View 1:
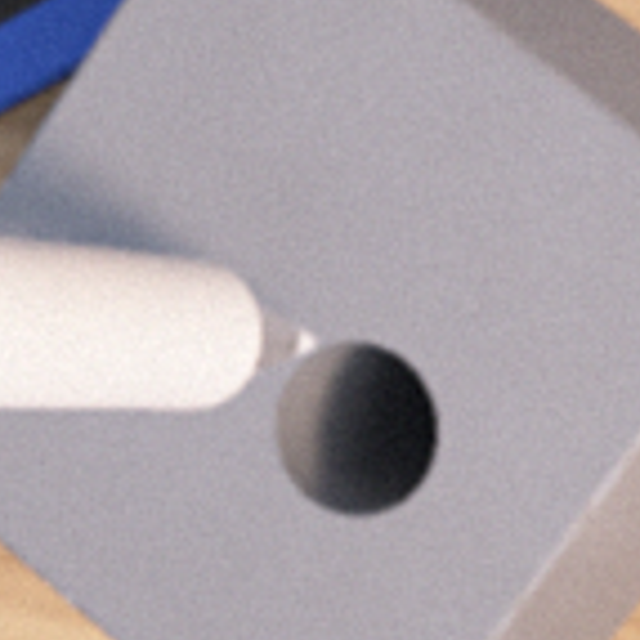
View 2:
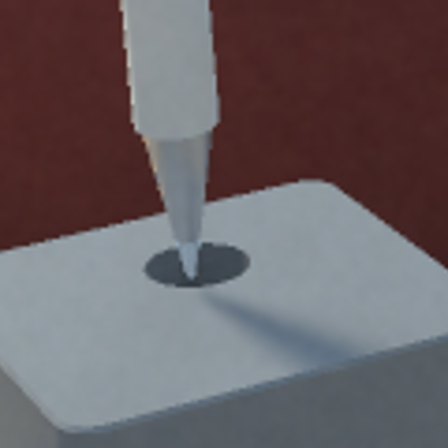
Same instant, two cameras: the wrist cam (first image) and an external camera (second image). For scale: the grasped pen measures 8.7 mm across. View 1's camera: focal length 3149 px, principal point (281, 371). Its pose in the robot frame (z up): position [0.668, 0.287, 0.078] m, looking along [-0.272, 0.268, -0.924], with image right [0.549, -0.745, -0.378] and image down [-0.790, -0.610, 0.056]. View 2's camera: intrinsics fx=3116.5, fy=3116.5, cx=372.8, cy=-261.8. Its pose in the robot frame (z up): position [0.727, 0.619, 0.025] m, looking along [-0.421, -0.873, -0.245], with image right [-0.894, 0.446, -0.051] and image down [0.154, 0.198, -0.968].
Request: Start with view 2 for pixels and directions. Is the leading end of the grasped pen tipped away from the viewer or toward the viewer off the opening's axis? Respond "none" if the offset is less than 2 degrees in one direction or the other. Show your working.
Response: If it were straight, the grasped pen would be seen about 66° from end-on
It's seen about 62° from end-on
Its back end leans 66 - 62 = 4° toward the viewer, so its leading end points away from the viewer
So: away

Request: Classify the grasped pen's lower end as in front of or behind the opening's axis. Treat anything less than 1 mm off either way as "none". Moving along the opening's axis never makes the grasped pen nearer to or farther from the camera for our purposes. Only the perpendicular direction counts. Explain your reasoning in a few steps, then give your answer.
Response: View 2: leading end at (191, 275), opening at (197, 265)
View 1: leading end at (308, 341), opening at (356, 429)
Let g be the gap along the axis, d the offset away from view 2's camera, and s the offset to the right in view 2
s ≈ -0.7 mm
In view 2 it looks -1.0 mm out along the axis: 0.92 g + 0.4 d = -1.0
In view 1 it looks -6.0 mm across the axis (down is positive): 0.94 d + 0.33 s = -6.0
Solving: g = 1.6 mm, d = -6.1 mm
So: in front
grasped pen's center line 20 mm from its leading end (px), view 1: (173, 333)
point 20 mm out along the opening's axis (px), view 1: (232, 454)
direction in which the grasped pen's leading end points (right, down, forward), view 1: [0.40, 0.02, 0.92]
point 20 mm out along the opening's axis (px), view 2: (184, 86)
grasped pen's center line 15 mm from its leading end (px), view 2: (178, 144)
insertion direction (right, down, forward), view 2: [0.05, 0.97, 0.25]
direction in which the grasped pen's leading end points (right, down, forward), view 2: [0.07, 0.95, 0.32]
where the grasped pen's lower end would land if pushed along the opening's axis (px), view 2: (192, 289)
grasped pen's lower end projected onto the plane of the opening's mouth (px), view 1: (317, 340)
